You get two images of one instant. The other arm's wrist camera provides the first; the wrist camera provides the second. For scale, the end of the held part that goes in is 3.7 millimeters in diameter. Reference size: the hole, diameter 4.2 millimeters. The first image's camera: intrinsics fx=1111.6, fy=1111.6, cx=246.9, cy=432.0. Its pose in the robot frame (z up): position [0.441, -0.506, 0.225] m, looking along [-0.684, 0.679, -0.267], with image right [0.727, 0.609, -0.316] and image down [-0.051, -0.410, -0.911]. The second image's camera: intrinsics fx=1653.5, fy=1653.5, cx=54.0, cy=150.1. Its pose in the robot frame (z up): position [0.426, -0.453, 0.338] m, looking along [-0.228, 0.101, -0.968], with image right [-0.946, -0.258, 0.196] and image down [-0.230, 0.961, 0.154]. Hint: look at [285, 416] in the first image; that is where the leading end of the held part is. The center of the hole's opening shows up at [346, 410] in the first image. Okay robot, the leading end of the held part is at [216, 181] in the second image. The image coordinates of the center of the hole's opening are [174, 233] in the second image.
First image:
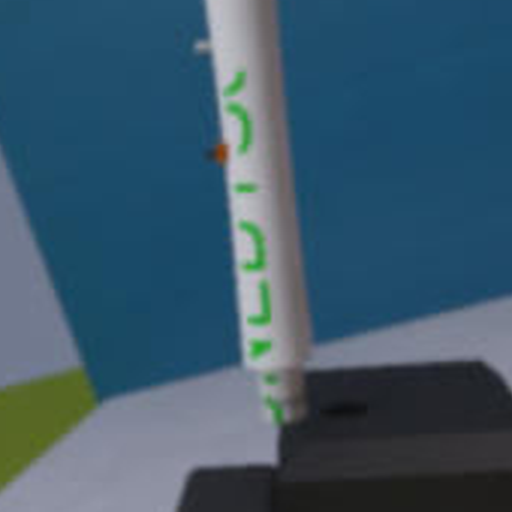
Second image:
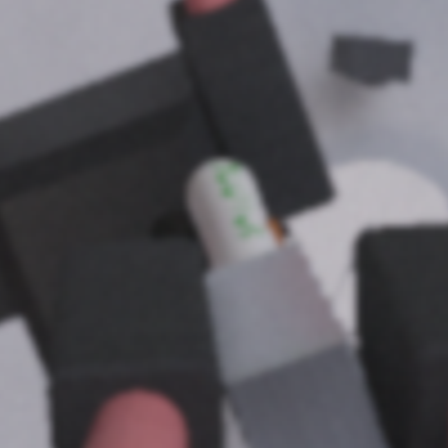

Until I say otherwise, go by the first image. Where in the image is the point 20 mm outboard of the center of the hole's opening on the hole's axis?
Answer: [334, 176]
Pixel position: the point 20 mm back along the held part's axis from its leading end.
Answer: [259, 175]
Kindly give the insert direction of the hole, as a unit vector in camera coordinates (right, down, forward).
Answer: [0.08, 0.95, 0.30]
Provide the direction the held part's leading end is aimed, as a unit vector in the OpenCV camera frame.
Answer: [0.11, 0.94, 0.32]
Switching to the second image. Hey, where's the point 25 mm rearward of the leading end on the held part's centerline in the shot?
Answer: [245, 258]
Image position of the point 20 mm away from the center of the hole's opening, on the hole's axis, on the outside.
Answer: [182, 305]
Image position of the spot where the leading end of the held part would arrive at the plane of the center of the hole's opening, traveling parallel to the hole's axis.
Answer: [215, 179]
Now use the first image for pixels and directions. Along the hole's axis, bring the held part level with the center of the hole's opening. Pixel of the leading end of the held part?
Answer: [285, 425]
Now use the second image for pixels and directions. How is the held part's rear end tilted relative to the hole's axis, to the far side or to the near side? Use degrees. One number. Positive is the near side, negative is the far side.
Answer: 1
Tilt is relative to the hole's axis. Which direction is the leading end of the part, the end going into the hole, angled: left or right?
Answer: left
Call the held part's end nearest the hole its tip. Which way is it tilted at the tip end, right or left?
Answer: left
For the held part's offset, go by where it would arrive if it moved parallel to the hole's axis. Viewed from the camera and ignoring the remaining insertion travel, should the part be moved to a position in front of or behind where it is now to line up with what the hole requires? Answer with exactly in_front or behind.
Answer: behind
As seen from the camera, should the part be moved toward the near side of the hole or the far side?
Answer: far
